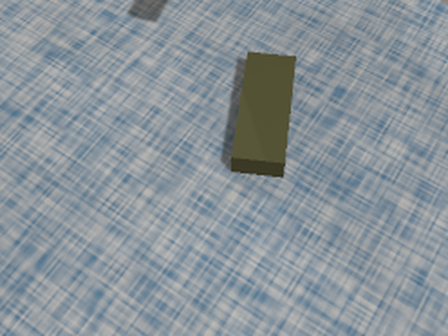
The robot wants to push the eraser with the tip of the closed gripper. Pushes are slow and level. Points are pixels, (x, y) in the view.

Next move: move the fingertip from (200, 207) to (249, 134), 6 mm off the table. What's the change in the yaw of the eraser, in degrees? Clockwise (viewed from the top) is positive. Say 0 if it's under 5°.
0
